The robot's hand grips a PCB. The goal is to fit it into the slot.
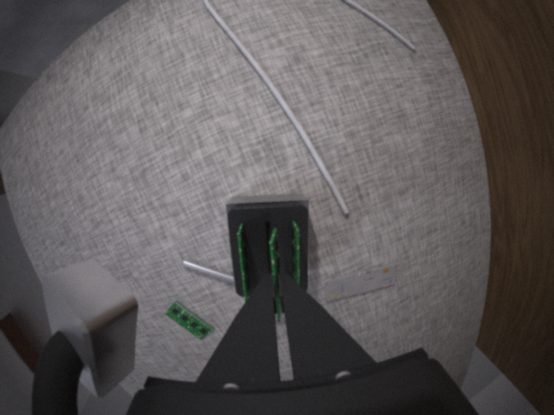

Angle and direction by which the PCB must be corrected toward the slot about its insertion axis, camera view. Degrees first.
3° clockwise
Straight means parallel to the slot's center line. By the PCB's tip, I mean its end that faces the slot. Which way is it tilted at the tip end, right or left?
right
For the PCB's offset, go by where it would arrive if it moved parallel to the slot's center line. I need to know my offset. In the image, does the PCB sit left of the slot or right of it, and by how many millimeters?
Right of it, 6.5 mm
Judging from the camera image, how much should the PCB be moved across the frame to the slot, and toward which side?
6.5 mm toward the left
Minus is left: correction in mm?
-6.5 mm
